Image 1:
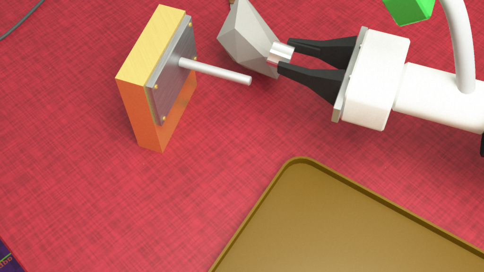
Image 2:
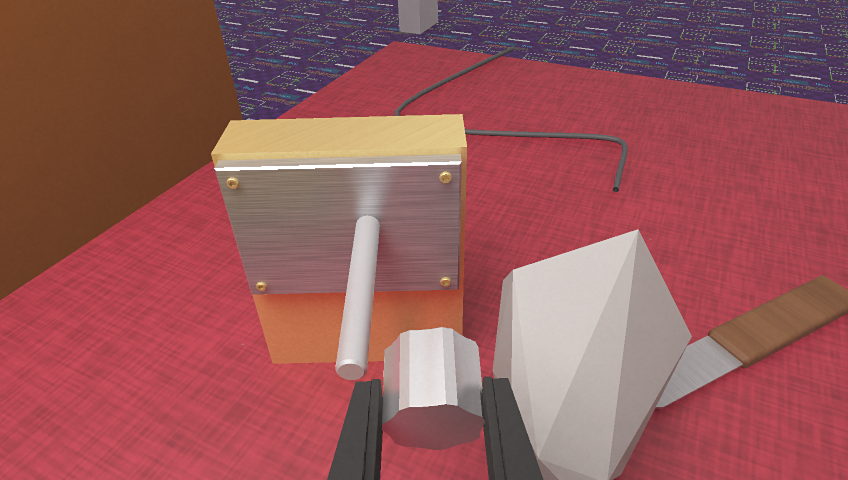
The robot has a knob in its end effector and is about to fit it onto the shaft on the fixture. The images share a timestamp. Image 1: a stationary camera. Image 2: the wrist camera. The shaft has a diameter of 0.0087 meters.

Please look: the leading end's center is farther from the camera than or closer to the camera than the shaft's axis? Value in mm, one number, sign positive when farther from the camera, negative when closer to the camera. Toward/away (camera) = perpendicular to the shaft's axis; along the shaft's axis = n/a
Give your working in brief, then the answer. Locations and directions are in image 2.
Image 2: leading end at x=431, y=353, shaft at x=350, y=372
Image 1: leading end at x=270, y=51, shaft at x=250, y=81
Let g be the gap along the axis, d the offset away from image 2's camera, and s the offset to the right in image 2
s ≈ 20.1 mm
In image 2 it looks -6.0 mm out along the axis: 0.78 g + 0.62 d - 0.05 s = -6.0
In image 1 it looks -29.3 mm across the axis (down is positive): 0.65 d - 0.76 s = -29.3
Solving: g = 10.7 mm, d = -21.6 mm
Answer: -21.6
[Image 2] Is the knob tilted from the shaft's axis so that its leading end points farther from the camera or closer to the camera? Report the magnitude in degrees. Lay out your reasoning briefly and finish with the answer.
If it were straight, the knob would be seen about 49° from end-on
It's seen about 58° from end-on
Its back end leans 58 - 49 = 9° farther from the camera, so its leading end points closer to the camera
Answer: closer, 9 degrees
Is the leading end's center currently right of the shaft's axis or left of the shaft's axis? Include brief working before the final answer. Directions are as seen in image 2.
Leading end at x=431, y=353, shaft at x=350, y=372
Gap along the axis ≈ 10.7 mm
Pushed straight on, it lands at x=430, y=320
Its miss has a component of 76.9 px right
Scale that way ≈ 3.82 px/mm
Offset = 76.9 / 3.82 = 20.1 mm
Answer: right
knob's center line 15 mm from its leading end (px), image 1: x=286, y=57
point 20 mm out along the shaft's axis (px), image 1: x=272, y=87
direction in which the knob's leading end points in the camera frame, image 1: [-0.93, -0.35, 0.07]
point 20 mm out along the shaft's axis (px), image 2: x=343, y=437
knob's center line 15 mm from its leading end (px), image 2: x=433, y=412
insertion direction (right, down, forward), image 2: [-0.01, -0.62, 0.78]
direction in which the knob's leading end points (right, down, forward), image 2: [-0.02, -0.73, 0.68]
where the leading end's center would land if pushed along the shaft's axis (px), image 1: x=258, y=48
